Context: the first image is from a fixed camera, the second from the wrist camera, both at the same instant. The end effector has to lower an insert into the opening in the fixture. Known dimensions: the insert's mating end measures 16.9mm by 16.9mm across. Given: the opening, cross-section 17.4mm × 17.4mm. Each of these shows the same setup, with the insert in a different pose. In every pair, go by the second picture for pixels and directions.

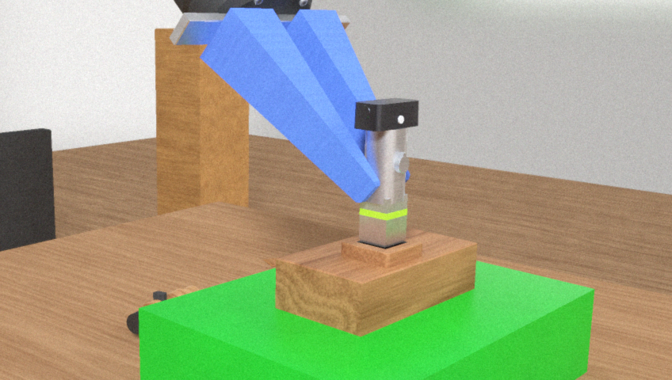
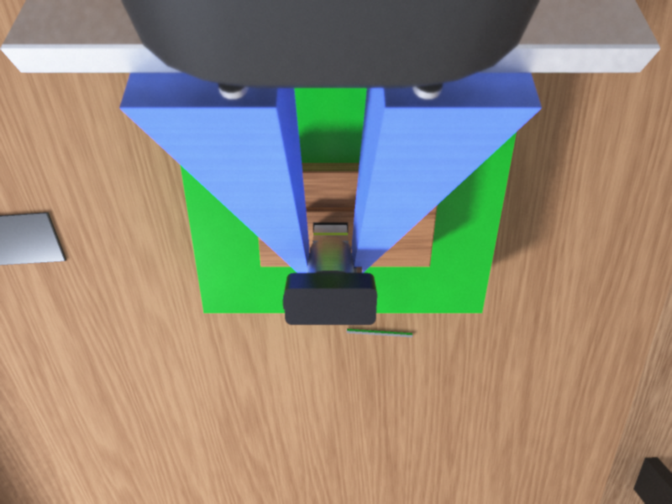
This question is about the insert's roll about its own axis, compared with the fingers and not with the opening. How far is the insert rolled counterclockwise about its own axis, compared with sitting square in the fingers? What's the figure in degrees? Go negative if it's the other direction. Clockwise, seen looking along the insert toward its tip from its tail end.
0
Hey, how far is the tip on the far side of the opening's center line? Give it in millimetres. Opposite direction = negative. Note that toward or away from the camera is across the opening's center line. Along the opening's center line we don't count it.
0
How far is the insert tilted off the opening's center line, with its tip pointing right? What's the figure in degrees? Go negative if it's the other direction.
0
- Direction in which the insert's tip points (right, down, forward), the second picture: [0.00, -0.40, 0.92]

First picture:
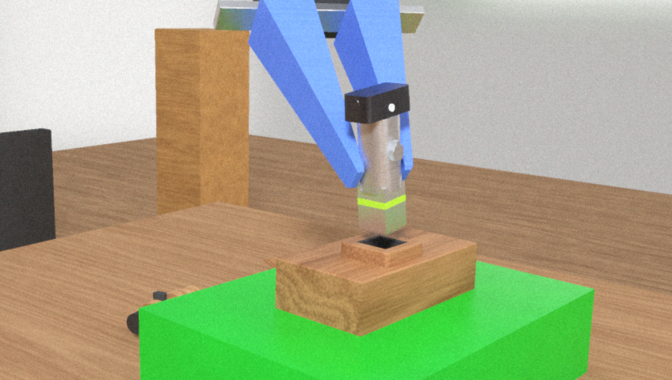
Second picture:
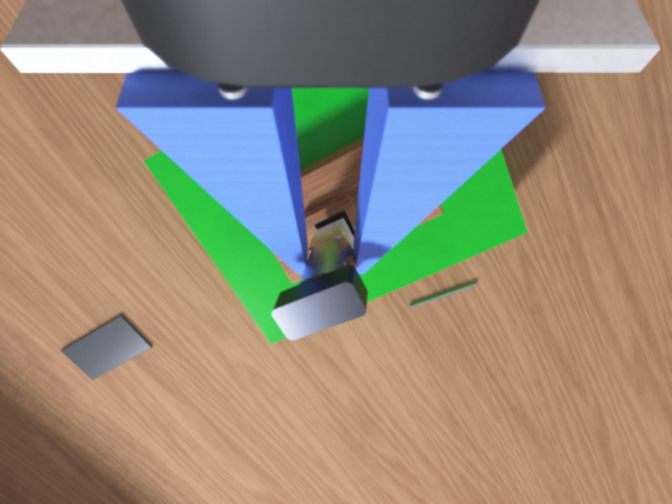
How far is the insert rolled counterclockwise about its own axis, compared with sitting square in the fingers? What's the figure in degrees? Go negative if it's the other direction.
27
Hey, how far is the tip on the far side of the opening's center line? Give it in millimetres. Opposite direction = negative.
0
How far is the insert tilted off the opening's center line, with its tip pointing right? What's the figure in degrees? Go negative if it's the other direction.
7
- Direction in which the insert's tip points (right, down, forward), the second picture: [0.11, -0.45, 0.89]

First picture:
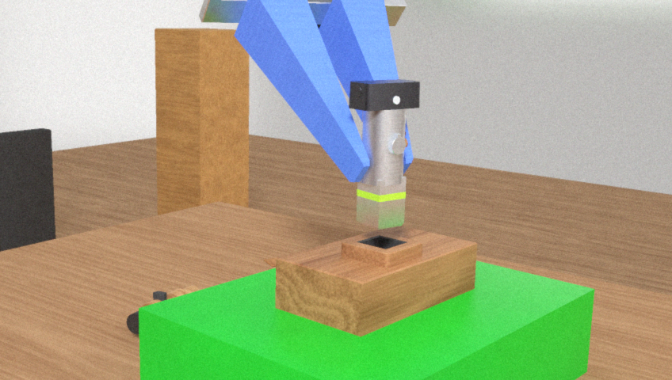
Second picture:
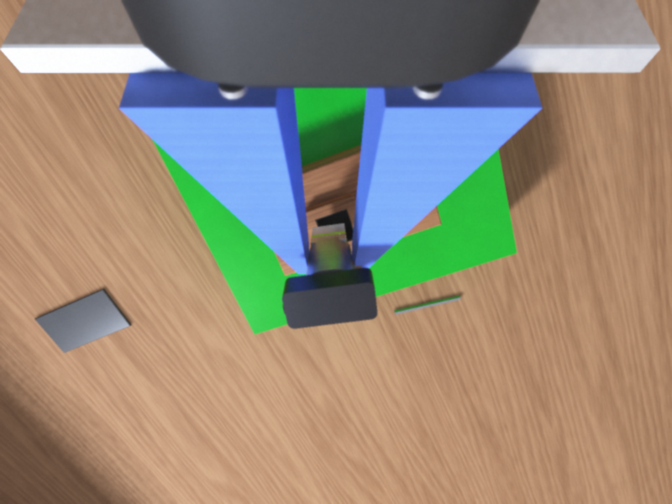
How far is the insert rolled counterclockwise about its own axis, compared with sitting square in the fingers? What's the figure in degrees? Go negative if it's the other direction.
8
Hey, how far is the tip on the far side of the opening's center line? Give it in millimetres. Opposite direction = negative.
2
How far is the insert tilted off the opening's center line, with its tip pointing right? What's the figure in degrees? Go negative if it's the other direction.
0
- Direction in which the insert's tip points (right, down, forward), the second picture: [0.00, -0.39, 0.92]

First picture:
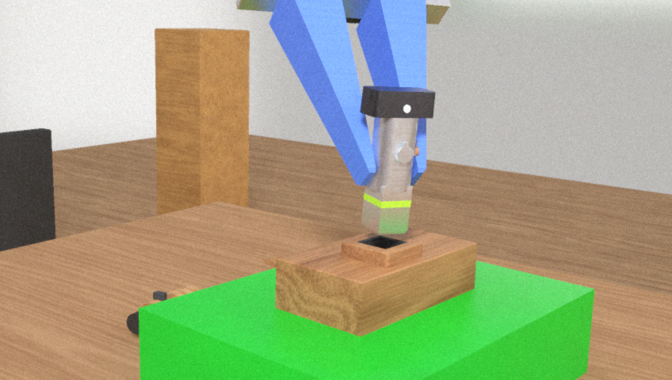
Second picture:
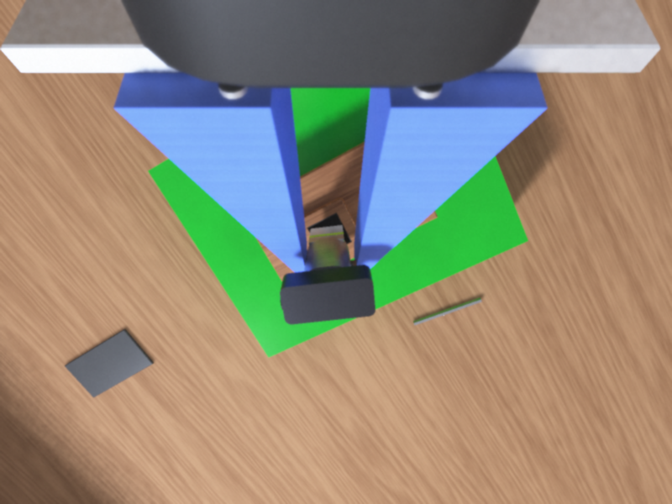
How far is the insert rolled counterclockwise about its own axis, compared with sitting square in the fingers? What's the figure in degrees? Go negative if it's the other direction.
7
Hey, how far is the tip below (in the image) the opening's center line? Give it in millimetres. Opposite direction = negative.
2
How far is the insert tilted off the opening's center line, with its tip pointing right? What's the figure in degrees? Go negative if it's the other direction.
-3
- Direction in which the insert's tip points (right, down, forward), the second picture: [0.00, -0.35, 0.94]
